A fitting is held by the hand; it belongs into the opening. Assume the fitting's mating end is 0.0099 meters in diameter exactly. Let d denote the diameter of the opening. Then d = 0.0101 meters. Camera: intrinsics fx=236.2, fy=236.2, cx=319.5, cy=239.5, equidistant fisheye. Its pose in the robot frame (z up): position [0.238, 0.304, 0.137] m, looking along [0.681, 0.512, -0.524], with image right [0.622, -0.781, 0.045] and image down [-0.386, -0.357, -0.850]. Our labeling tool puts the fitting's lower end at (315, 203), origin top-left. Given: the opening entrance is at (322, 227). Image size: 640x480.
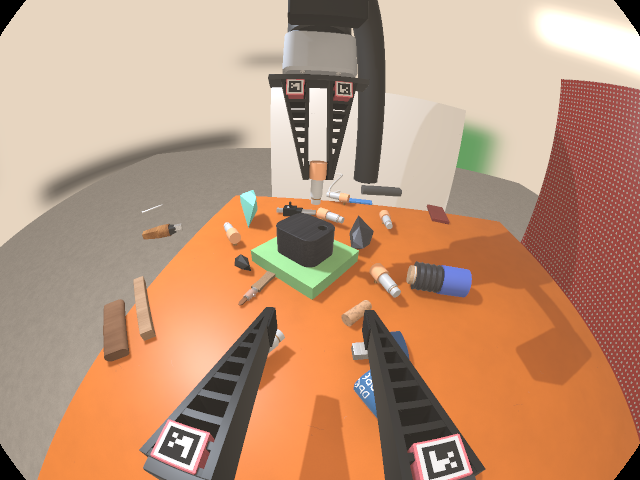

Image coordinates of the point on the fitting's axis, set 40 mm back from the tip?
(318, 164)

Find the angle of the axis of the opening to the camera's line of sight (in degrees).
61.4°

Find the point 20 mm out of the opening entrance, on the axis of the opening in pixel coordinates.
(323, 210)

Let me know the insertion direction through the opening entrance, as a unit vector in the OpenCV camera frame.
[-0.05, 0.85, 0.52]

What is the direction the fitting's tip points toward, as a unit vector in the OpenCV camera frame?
[-0.08, 0.86, 0.50]

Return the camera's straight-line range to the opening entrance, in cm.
25.5 cm

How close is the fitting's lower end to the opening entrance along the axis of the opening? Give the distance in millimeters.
29.3 mm

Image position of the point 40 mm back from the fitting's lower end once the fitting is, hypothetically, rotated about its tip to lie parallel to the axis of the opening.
(317, 164)

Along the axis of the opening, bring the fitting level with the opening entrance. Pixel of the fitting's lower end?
(314, 228)

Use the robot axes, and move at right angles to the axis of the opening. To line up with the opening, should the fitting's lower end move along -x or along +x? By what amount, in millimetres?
+x, 7.3 mm

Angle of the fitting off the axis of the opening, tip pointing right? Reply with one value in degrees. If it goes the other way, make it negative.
-1.8

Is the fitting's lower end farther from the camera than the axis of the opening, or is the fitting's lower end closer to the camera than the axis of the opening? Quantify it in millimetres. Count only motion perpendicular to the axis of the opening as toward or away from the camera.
Unclear from this view: somewhere between 5.0 mm closer and 5.0 mm farther. I'd look again from closer, or from another side.

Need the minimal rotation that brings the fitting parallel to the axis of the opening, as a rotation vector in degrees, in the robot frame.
[-1, -2, 0]

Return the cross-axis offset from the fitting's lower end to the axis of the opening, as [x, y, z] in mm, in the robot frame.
[7.3, -5.4, 0.0]

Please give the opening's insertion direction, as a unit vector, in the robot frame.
[0.00, 0.00, -1.00]

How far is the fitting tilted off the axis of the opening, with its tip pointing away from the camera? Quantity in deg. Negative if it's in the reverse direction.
-1.5

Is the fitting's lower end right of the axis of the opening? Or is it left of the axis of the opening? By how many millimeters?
Left, 8.7 mm

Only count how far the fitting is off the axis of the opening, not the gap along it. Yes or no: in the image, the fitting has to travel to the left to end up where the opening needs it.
No
